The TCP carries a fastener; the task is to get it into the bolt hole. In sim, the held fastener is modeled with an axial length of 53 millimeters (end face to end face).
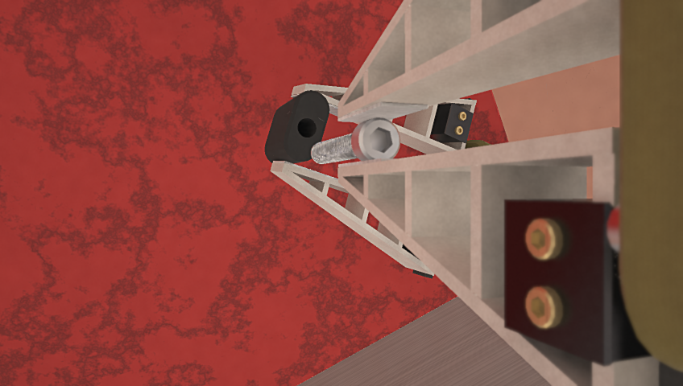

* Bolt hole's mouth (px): [307, 127]
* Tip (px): [320, 153]
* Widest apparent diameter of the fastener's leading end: 21 px
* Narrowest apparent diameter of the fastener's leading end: 20 px
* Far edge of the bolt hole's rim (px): [315, 125]
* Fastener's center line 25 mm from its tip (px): [344, 147]
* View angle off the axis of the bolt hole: 17.8°
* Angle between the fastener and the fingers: 0.0°
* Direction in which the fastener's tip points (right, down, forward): [-0.35, -0.01, 0.94]
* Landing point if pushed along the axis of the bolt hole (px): [299, 157]
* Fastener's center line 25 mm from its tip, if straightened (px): [344, 147]
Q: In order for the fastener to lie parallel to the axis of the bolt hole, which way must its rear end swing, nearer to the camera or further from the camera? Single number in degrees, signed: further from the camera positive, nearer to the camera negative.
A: 0.0
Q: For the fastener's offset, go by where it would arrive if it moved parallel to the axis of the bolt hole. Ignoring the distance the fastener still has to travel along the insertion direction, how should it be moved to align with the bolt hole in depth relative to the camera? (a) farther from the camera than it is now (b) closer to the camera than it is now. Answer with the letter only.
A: a
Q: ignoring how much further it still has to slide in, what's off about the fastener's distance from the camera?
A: it's too close
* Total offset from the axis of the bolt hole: 13.1 mm
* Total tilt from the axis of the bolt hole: 0.0°
